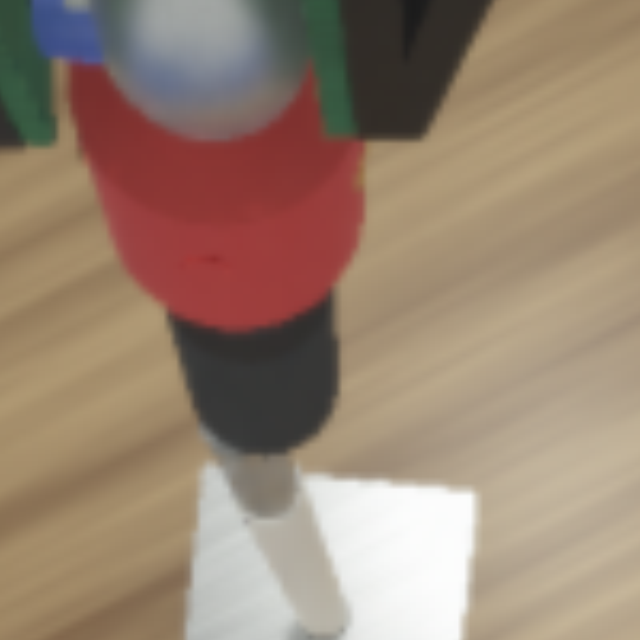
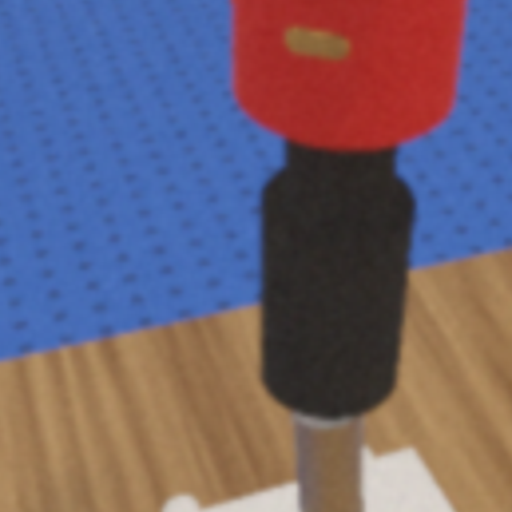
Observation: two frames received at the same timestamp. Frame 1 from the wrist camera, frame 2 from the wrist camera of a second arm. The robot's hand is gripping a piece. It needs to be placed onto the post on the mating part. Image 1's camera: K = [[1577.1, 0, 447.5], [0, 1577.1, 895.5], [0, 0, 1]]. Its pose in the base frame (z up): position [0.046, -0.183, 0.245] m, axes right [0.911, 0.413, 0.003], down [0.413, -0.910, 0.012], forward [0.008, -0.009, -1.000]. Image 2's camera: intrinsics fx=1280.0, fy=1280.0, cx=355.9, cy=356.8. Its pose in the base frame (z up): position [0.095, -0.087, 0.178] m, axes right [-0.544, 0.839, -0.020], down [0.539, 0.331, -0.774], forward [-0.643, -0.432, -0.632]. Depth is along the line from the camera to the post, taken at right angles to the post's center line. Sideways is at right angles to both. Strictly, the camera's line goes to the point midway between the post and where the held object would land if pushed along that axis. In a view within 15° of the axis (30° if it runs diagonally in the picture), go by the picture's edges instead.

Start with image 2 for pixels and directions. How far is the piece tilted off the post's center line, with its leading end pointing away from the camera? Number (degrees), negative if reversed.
4

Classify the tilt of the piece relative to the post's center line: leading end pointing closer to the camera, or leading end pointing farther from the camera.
Farther

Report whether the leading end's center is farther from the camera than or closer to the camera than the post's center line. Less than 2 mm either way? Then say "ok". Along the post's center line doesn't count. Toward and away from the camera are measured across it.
Closer

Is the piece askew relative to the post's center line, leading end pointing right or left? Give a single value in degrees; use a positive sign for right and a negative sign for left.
-4
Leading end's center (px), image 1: x=263, y=383
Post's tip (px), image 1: x=236, y=418
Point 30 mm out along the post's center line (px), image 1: x=188, y=313
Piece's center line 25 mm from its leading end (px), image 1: x=244, y=261
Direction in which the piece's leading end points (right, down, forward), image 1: [-0.05, 0.07, 1.00]
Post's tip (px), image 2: x=326, y=404
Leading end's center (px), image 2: x=328, y=372
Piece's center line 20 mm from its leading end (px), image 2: x=337, y=218
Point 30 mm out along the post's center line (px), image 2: x=315, y=170
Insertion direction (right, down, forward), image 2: [0.02, 0.77, 0.63]
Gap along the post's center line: 7.8 mm
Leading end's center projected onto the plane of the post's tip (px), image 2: x=331, y=427
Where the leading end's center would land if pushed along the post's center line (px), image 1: x=272, y=407
